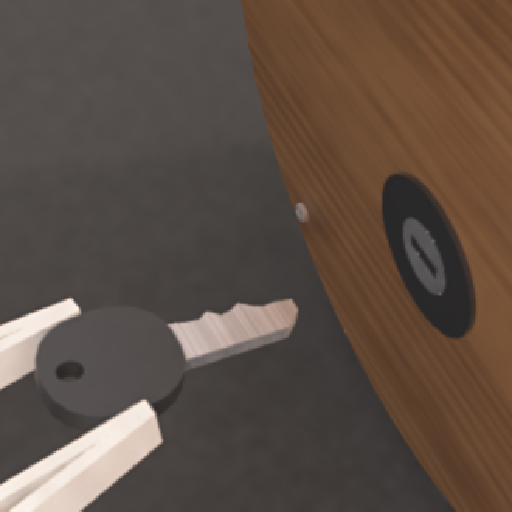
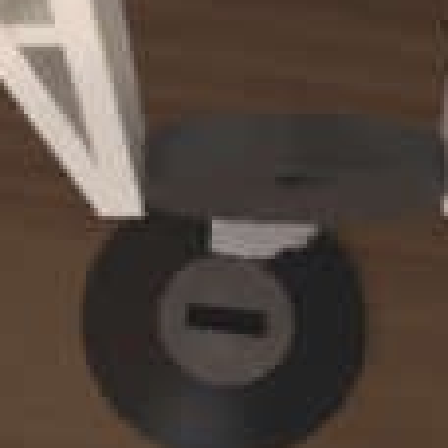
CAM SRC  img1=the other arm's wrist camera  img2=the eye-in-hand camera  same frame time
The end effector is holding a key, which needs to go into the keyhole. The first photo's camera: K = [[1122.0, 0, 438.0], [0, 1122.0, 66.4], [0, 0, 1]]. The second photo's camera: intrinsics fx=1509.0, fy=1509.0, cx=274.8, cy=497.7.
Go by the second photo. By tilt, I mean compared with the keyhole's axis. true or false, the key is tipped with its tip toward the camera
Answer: false
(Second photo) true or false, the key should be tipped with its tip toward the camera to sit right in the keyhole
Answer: true
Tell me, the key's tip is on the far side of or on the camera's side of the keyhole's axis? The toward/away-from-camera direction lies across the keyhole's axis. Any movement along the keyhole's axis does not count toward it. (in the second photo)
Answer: Camera's side
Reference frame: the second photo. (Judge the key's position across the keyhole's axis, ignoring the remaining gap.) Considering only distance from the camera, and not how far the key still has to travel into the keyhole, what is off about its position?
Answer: It is too close to the camera
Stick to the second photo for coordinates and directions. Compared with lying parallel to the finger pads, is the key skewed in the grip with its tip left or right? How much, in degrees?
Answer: 6° left
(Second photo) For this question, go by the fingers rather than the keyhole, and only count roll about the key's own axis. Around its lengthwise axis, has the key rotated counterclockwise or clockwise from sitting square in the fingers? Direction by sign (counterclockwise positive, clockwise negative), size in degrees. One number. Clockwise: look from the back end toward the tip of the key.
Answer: -2
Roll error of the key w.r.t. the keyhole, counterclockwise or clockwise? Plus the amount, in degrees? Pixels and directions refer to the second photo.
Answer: 6° counterclockwise
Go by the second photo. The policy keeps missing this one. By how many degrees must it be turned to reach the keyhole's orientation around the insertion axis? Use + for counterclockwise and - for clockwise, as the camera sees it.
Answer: -6°
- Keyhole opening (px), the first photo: (423, 256)
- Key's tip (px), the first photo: (293, 309)
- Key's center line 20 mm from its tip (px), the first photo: (178, 345)
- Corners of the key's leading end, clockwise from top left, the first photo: (291, 299), (298, 309), (296, 320), (289, 310)
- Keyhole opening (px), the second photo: (226, 320)
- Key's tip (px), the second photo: (255, 243)
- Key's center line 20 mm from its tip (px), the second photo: (278, 202)
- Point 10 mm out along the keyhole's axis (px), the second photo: (236, 289)
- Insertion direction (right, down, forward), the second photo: [-0.13, 0.19, 0.97]
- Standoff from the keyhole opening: 24.8 mm
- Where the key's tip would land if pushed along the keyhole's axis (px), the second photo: (226, 326)
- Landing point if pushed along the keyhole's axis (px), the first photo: (423, 253)
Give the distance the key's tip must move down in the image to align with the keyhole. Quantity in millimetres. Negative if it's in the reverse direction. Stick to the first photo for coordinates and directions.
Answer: +0.5
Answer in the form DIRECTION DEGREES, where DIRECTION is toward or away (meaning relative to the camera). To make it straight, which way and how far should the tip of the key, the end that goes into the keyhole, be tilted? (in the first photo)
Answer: toward 10
